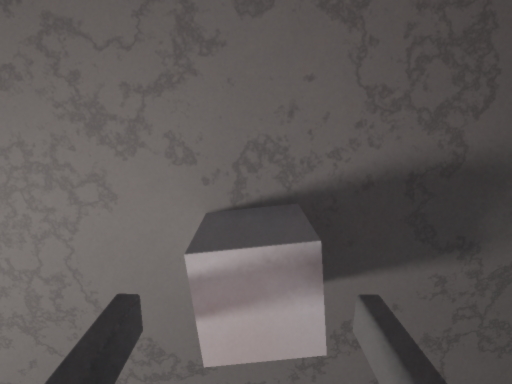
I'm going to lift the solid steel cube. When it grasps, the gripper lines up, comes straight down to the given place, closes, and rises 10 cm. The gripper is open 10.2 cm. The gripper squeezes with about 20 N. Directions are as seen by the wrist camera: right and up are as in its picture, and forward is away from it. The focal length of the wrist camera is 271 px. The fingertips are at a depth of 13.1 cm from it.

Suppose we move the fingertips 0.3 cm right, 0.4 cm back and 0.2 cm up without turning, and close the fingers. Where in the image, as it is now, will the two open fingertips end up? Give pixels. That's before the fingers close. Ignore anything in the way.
(145, 312) and (362, 312)

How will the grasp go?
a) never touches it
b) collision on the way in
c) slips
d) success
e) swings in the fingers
a
